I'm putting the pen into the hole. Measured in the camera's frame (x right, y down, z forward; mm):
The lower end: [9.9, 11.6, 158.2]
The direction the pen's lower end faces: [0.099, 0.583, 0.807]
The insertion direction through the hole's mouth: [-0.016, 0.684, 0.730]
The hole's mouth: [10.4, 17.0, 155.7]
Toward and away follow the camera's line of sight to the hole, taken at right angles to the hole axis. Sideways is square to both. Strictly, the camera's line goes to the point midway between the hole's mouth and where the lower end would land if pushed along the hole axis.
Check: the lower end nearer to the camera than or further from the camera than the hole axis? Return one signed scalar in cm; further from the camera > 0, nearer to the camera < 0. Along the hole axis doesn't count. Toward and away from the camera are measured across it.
0.55

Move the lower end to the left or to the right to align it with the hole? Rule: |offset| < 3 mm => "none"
none

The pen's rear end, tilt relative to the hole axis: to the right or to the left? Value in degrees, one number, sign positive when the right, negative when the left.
-5.6

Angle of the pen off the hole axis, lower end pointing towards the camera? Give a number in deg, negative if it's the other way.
-8.1
